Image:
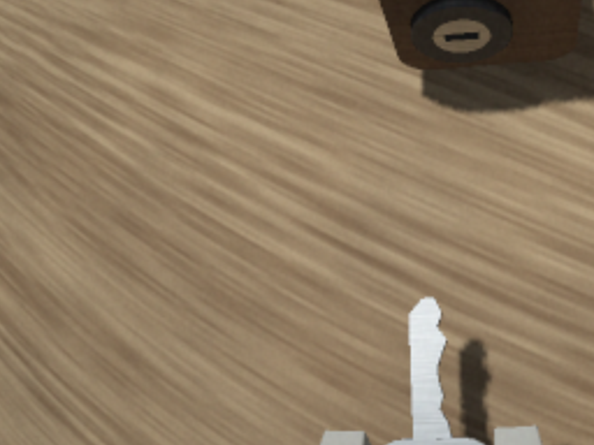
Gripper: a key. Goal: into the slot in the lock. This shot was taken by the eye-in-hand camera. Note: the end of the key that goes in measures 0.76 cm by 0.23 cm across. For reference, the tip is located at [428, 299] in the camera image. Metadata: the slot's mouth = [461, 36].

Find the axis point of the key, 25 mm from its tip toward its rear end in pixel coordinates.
[433, 426]

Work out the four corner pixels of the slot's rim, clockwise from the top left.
[443, 34], [478, 31], [479, 38], [445, 41]

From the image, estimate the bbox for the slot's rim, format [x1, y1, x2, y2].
[443, 31, 479, 41]

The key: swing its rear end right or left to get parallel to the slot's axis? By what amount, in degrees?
0°

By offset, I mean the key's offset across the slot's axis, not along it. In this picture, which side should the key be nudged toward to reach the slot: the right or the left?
It should be nudged toward the right.

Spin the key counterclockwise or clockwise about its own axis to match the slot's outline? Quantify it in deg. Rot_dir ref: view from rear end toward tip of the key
Can't tell exactly from this view: probably between 21° clockwise and 8° counterclockwise. A closer look or another angle would help.
